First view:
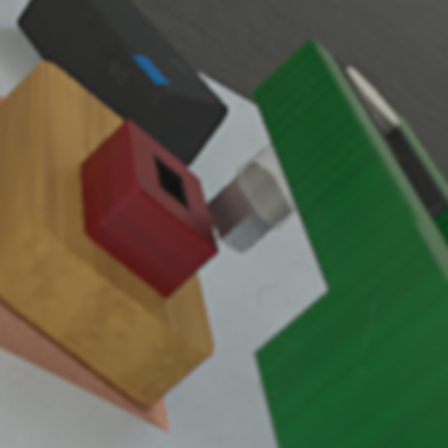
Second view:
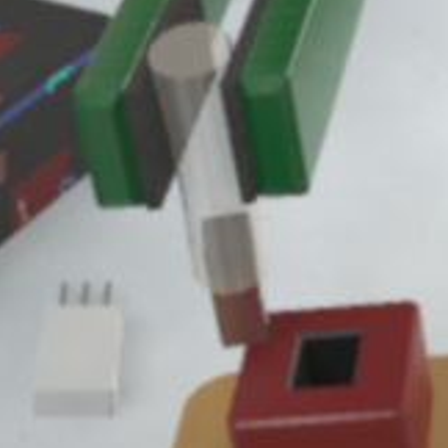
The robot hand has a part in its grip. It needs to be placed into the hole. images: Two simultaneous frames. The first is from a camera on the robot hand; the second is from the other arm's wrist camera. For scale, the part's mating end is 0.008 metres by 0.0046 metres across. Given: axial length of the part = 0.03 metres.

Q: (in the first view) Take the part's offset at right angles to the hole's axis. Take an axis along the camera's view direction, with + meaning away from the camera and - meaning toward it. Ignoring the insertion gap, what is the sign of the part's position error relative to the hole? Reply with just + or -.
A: -
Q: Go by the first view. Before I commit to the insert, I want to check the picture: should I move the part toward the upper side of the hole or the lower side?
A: Move it toward the upper side in the picture.
